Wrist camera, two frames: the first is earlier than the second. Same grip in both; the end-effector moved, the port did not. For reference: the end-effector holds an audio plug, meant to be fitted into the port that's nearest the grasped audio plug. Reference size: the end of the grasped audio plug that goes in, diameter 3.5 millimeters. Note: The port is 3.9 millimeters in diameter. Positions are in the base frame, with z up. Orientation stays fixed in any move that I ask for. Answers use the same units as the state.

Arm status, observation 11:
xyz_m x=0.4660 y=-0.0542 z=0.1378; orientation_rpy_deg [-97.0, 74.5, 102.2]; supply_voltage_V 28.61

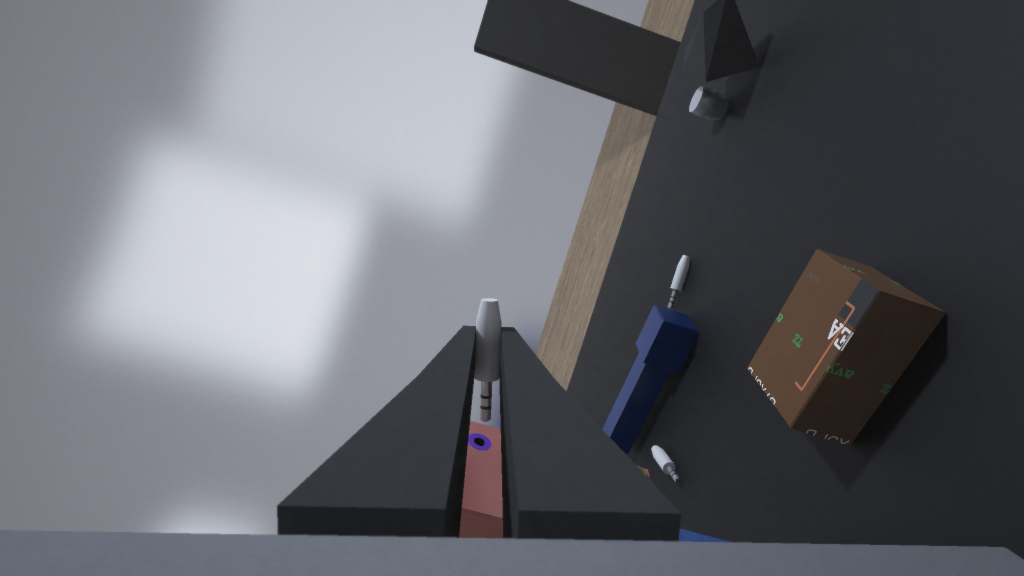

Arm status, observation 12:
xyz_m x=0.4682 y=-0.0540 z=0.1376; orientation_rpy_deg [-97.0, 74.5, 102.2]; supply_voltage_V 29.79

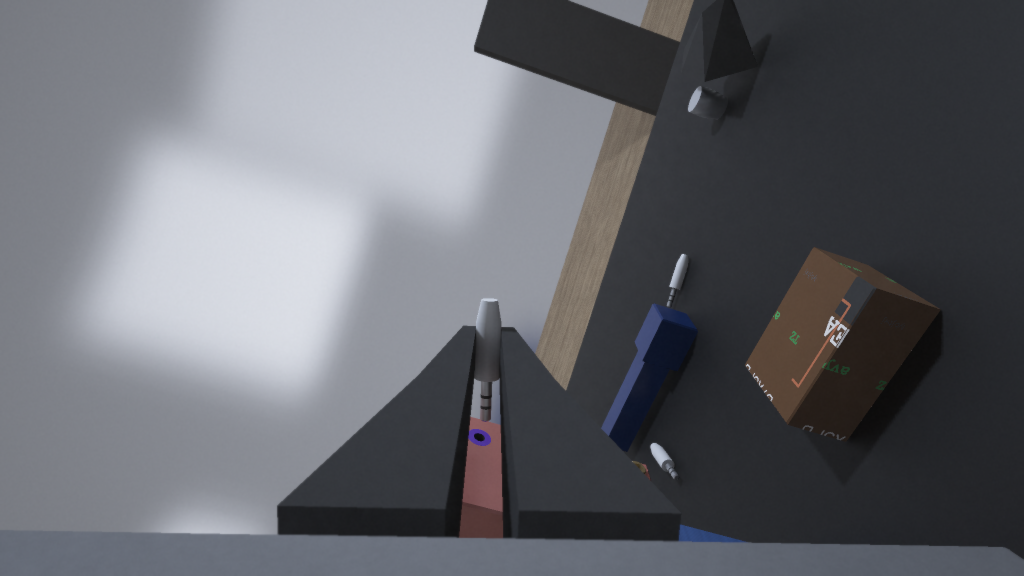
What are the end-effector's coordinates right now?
x=0.4682 y=-0.0540 z=0.1376
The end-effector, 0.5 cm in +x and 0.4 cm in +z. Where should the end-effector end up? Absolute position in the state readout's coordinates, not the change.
x=0.4732 y=-0.0540 z=0.1416
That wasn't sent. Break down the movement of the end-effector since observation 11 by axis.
x=0.0022 y=0.0002 z=-0.0002
